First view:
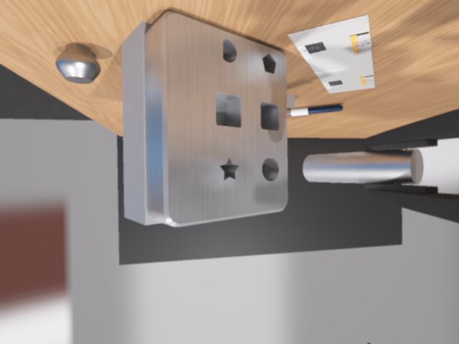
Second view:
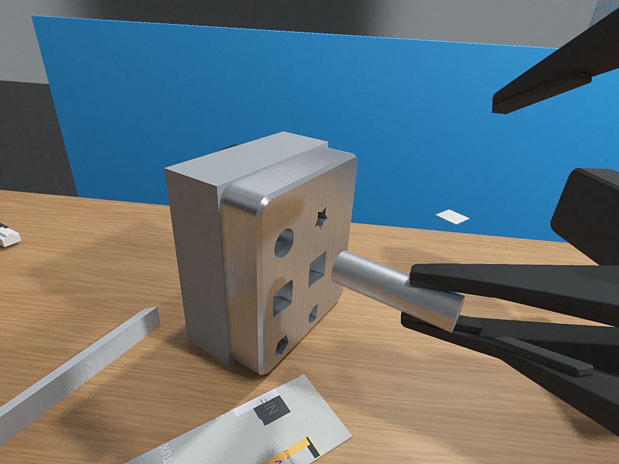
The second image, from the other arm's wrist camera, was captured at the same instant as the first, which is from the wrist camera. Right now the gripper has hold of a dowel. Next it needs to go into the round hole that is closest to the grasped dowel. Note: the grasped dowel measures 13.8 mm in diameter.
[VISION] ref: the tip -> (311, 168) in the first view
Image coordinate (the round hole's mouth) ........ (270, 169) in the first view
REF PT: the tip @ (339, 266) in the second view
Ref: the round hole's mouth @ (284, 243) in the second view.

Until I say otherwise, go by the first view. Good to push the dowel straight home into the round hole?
Yes. It's lined up and straight, so guide it straight in.
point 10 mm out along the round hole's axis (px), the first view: (283, 169)
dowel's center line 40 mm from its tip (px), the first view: (395, 166)
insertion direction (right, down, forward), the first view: [-0.62, 0.00, 0.78]
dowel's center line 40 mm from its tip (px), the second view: (436, 305)
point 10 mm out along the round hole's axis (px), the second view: (303, 251)
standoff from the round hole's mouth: 28 mm
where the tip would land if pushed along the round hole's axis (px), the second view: (284, 244)
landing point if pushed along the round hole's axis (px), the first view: (270, 168)
